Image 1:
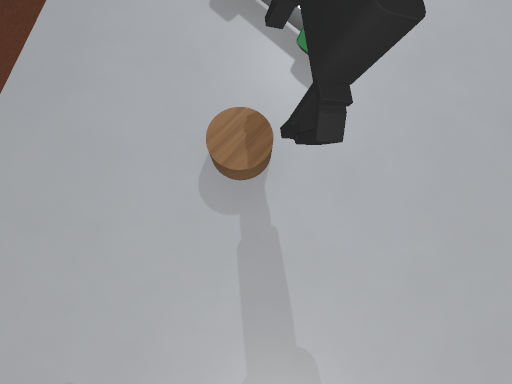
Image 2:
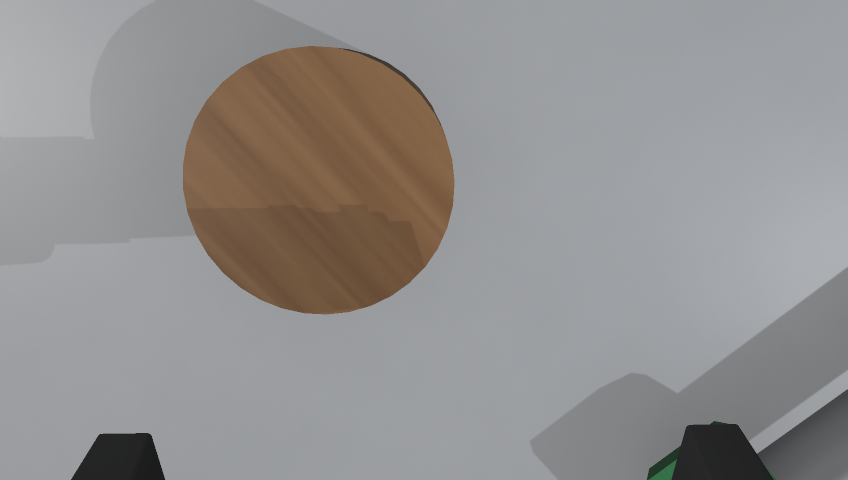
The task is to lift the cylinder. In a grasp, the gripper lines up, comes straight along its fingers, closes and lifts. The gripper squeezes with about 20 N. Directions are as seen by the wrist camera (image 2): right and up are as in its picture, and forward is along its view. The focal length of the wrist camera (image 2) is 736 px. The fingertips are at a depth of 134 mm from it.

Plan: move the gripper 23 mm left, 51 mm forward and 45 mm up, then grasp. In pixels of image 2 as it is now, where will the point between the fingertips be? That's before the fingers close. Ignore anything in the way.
[330, 220]

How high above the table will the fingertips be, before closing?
38 mm

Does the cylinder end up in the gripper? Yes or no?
No

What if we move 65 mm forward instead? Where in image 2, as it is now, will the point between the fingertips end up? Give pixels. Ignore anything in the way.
[421, 387]
